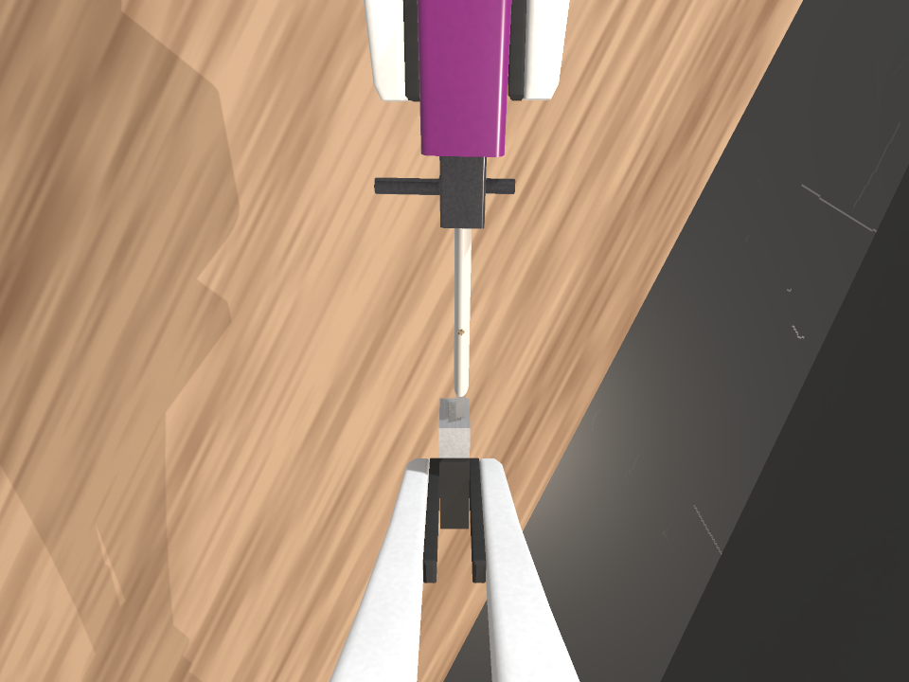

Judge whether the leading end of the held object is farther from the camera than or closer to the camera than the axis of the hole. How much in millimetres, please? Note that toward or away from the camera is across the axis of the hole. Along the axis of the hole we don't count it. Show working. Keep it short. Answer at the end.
Tip at x=461, y=409, hole at x=454, y=412
Gap along the axis ≈ 0.3 mm
Pushed straight in, it lands at x=461, y=411
Its miss has a component of 1.3 px farther from the camera
Scale that way ≈ 3.37 px/mm
Offset = 1.3 / 3.37 = 0.4 mm
Answer: 0.4 mm farther
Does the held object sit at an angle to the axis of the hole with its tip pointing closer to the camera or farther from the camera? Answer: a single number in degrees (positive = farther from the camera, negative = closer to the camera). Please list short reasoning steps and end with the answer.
If it were straight, the held object would be seen about 55° from end-on
It's seen about 51° from end-on
Its tail end leans 55 - 51 = 4° closer to the camera, so its tip points farther from the camera
Answer: 4
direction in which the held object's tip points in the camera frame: [0.00, 0.85, 0.53]
